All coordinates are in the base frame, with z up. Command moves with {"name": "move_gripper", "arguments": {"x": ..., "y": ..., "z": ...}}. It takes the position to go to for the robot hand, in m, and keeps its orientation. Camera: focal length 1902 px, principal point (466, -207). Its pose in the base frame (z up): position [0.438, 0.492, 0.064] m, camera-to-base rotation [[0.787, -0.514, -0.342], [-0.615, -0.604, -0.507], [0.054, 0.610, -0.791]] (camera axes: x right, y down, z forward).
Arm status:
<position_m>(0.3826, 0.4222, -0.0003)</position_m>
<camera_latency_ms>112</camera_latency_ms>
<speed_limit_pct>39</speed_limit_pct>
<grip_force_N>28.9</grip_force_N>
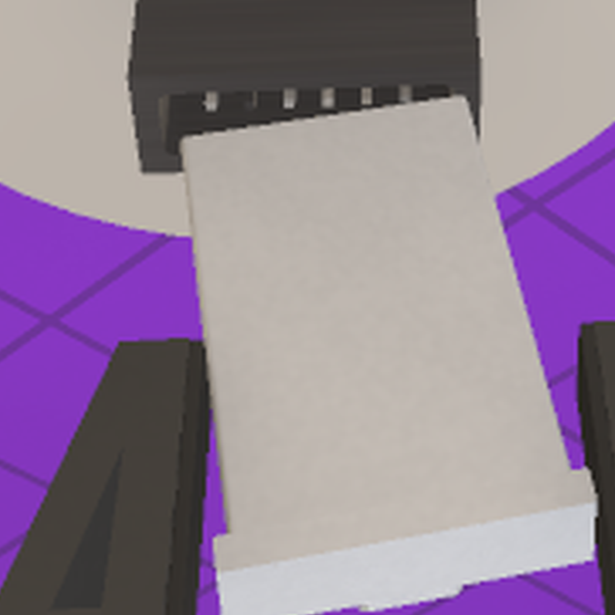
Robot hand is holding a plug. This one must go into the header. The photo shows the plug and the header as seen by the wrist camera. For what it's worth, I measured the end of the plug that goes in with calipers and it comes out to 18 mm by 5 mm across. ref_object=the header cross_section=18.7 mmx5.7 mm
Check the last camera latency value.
112 ms
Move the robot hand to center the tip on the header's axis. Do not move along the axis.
{"name": "move_gripper", "arguments": {"x": 0.3816, "y": 0.4228, "z": -0.0003}}
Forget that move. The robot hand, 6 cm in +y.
{"name": "move_gripper", "arguments": {"x": 0.3826, "y": 0.4822, "z": -0.0003}}
